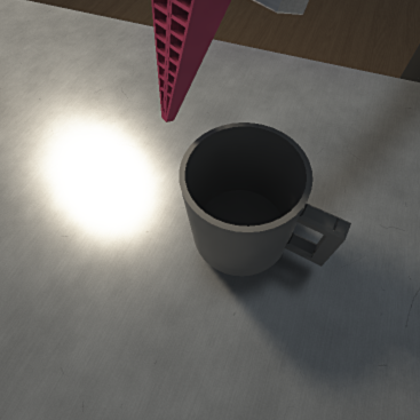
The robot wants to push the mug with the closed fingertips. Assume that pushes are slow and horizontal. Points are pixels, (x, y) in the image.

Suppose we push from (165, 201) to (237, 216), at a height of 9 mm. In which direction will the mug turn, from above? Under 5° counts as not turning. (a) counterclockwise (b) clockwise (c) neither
b
